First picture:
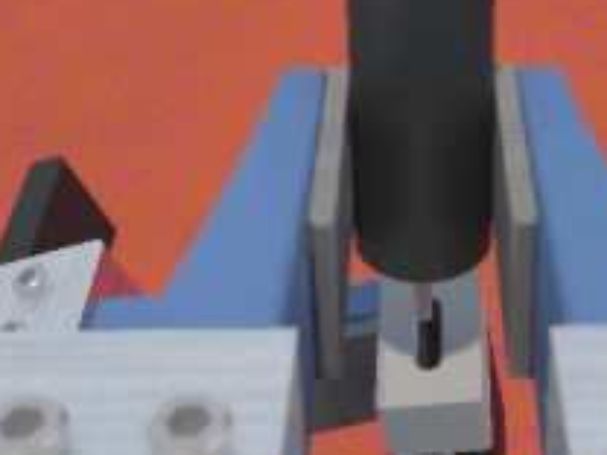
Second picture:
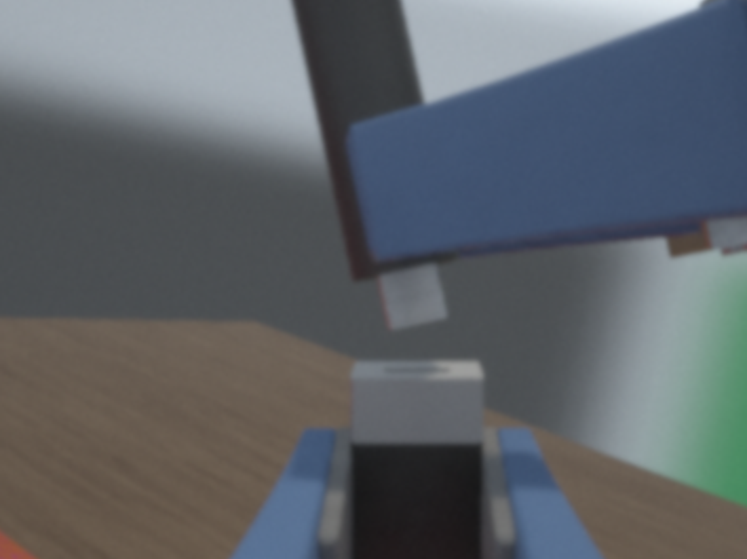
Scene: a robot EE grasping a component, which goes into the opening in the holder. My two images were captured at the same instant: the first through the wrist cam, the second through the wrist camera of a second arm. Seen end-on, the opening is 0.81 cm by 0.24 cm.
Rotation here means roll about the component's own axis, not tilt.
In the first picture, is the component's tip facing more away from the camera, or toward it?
Away
